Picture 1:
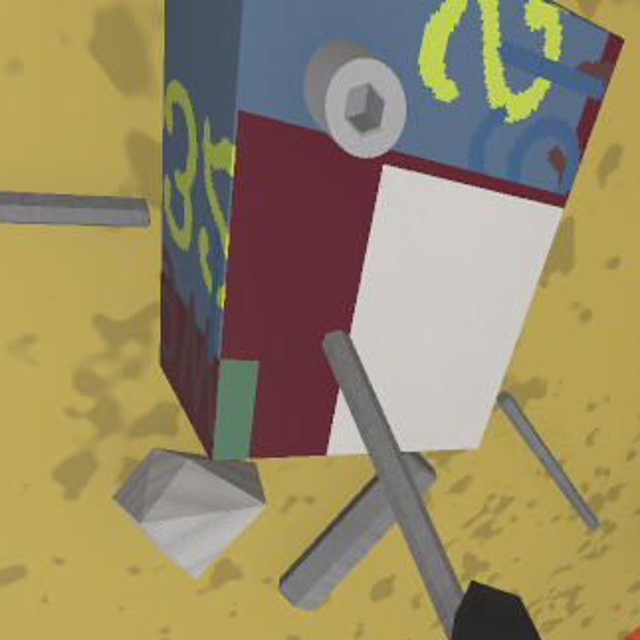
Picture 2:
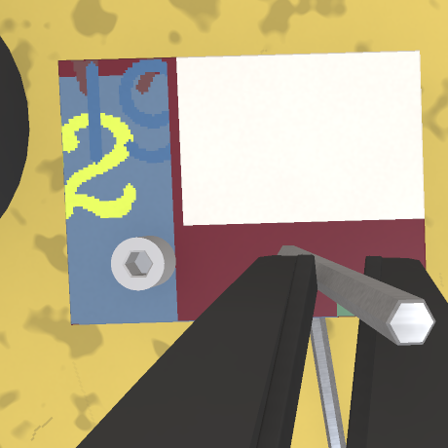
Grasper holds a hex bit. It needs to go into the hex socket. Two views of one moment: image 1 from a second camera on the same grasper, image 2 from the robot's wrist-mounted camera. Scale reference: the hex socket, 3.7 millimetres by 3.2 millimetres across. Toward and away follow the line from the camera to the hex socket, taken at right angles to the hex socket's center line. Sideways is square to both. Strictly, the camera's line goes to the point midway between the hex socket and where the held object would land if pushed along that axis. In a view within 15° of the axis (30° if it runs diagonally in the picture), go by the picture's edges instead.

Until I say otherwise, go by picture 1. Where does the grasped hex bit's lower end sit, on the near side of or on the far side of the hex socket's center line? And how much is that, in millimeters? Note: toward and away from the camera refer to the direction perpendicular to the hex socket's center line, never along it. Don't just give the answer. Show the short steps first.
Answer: Picture 1: tip at [335, 339], hex socket at [366, 110]
Picture 2: tip at [287, 255], hex socket at [137, 264]
Let g be the gap along the axis, d the offset away from picture 1's camera, and s the offset to the right in picture 1
s ≈ -16.6 mm
In picture 1 it looks 7.6 mm out along the axis: 0.48 g + 0.85 d + 0.21 s = 7.6
In picture 2 it looks -18.8 mm out along the axis: 0.38 g - 0.68 d + 0.63 s = -18.8
Solving: g = 0.7 mm, d = 12.7 mm
Final answer: 12.7 mm to the far side
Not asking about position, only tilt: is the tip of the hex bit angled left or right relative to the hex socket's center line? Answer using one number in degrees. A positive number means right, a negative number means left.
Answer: +14
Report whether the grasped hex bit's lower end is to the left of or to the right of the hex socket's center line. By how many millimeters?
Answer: 16.6 mm left
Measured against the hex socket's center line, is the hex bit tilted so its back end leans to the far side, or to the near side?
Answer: Far side
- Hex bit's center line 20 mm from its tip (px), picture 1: [404, 499]
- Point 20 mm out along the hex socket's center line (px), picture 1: [485, 212]
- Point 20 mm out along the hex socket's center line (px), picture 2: [65, 280]
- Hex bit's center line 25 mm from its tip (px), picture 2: [317, 271]
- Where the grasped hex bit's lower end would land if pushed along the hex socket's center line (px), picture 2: [288, 254]
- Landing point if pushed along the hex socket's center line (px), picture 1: [333, 336]
